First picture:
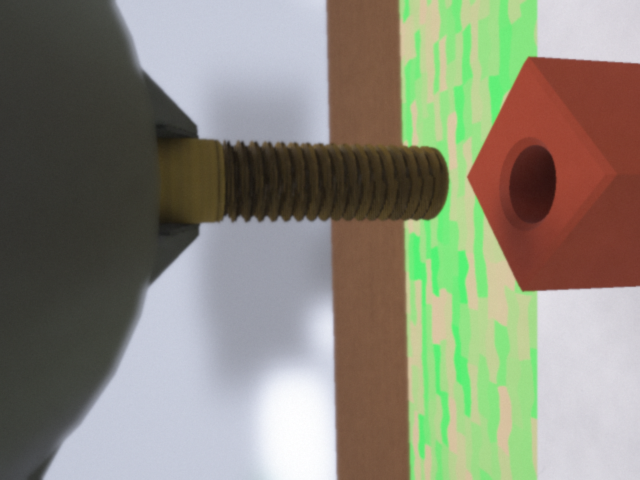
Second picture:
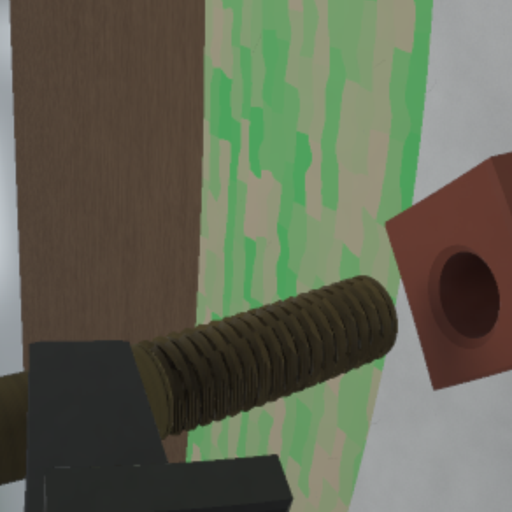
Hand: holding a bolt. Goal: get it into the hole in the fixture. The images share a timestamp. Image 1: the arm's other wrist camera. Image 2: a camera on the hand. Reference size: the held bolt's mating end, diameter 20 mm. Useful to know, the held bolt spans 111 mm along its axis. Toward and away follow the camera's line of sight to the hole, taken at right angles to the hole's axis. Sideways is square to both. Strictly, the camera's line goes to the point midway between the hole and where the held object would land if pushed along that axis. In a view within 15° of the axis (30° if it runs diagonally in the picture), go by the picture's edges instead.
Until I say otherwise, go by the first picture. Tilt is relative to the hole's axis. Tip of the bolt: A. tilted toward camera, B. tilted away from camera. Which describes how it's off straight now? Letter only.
B

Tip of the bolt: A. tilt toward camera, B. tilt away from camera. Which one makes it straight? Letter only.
A

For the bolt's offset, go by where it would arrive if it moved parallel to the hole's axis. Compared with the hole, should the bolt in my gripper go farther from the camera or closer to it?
It should go closer to the camera.

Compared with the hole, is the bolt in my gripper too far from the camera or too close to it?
It's too far from the camera.
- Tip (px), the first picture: (430, 183)
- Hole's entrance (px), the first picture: (525, 184)
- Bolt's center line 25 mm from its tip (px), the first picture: (342, 182)
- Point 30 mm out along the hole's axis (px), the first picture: (421, 184)
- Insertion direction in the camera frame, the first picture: [0.98, -0.02, 0.21]
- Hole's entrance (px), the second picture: (462, 297)
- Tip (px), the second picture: (369, 316)
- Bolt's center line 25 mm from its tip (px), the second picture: (280, 349)
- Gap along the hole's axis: 25.7 mm
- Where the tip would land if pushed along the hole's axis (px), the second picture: (453, 289)
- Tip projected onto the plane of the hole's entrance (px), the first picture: (517, 184)
